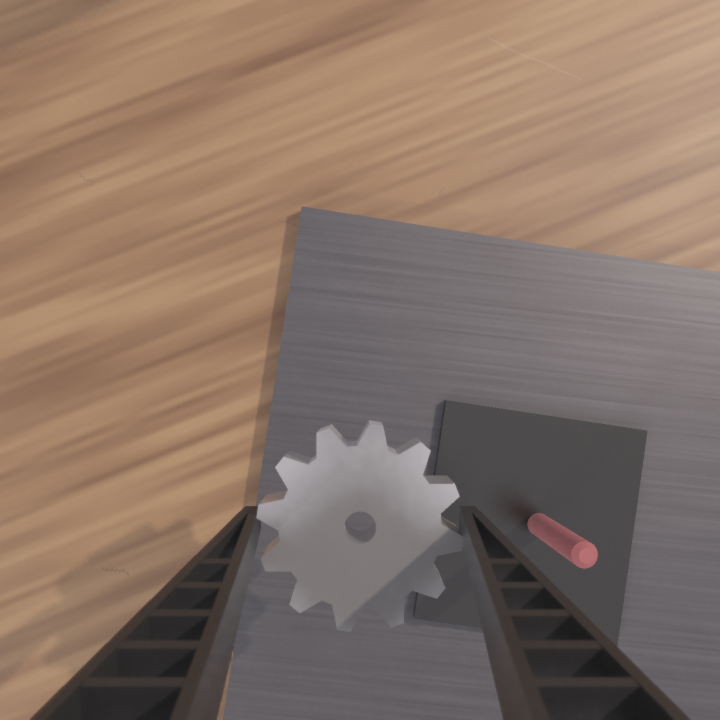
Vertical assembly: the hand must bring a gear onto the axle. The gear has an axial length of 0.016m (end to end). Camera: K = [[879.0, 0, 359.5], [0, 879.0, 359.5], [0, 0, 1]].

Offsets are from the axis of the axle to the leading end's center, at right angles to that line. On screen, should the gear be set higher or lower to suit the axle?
lower

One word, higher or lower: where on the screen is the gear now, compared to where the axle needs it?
higher

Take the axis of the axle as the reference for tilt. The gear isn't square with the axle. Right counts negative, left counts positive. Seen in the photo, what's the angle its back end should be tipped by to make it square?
-2°

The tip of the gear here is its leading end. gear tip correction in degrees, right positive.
-2

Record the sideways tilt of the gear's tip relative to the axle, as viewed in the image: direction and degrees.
Right, 2°

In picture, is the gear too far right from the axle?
No
